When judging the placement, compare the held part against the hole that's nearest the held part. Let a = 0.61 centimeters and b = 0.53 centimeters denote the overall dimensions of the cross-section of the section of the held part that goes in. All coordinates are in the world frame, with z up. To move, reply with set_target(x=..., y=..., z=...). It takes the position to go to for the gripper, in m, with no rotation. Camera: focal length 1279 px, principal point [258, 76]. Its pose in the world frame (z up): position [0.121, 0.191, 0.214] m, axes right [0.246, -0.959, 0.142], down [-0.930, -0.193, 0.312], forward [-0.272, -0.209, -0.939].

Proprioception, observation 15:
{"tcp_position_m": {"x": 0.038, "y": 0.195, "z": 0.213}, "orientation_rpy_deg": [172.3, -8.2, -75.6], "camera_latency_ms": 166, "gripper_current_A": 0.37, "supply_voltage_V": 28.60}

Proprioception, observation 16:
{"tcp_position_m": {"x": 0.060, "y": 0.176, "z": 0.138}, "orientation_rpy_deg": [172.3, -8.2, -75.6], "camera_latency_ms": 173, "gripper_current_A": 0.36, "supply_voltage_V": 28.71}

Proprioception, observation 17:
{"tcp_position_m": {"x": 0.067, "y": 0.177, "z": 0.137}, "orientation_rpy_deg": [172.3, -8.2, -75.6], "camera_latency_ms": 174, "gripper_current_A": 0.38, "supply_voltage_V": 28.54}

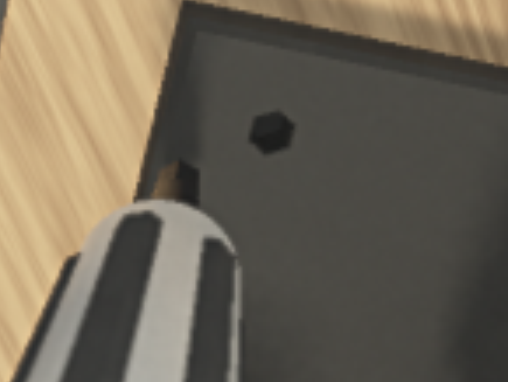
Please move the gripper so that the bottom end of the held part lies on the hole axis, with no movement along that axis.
set_target(x=0.075, y=0.165, z=0.137)

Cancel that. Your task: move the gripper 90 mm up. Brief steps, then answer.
Now at {"x": 0.067, "y": 0.177, "z": 0.137}
Move by {"x": 0.000, "y": 0.000, "z": 0.090}
x: 0.067 + 0.000 = 0.067
y: 0.177 + 0.000 = 0.177
z: 0.137 + 0.090 = 0.227
Answer: set_target(x=0.067, y=0.177, z=0.227)

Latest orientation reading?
[172.3, -8.2, -75.6]

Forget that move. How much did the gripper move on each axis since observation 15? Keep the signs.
{"x": 0.029, "y": -0.018, "z": -0.076}
